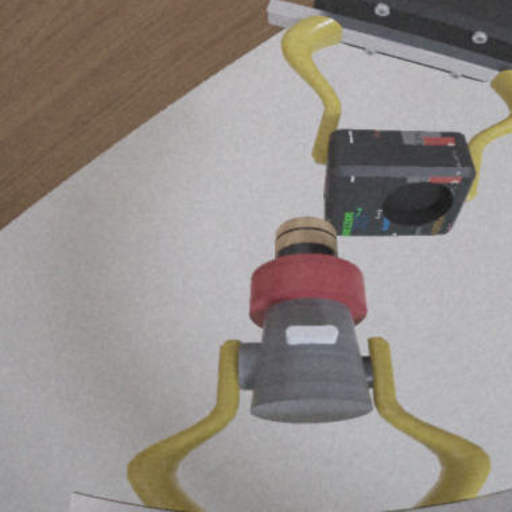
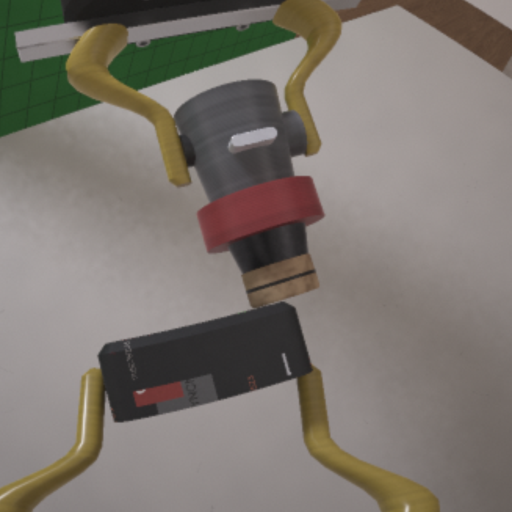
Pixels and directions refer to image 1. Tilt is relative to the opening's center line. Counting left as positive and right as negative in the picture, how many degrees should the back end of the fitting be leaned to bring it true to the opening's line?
1.7°
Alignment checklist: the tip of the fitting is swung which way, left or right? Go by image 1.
left
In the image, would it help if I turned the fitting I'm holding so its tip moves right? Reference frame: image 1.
Yes
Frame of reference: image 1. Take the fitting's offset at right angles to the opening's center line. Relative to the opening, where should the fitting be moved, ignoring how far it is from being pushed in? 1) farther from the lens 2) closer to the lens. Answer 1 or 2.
2
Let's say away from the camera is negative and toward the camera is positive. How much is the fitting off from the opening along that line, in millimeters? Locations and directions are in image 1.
-8.9 mm
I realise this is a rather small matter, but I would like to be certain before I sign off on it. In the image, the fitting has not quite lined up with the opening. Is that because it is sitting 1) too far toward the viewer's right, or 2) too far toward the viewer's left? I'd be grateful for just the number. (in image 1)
2
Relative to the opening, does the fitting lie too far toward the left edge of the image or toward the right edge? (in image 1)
It lies too far toward the left edge.
